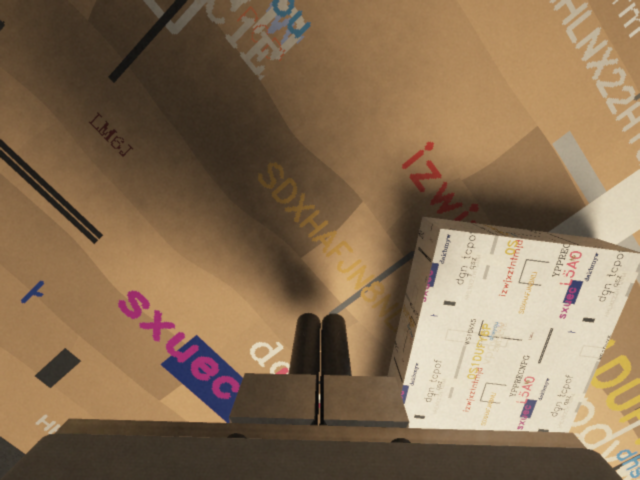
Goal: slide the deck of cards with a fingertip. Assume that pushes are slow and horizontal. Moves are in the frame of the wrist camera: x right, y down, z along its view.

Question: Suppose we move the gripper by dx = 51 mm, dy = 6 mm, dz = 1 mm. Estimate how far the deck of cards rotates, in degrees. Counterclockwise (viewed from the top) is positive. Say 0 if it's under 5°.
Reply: 0

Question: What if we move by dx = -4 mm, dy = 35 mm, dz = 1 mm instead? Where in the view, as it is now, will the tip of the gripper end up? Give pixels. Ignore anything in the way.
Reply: [310, 422]

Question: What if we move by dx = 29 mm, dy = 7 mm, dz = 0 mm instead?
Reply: [396, 351]

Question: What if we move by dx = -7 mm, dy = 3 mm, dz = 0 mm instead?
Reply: [301, 342]

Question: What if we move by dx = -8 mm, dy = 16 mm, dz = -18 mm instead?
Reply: [297, 397]

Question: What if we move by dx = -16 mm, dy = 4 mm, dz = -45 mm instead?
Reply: [257, 403]
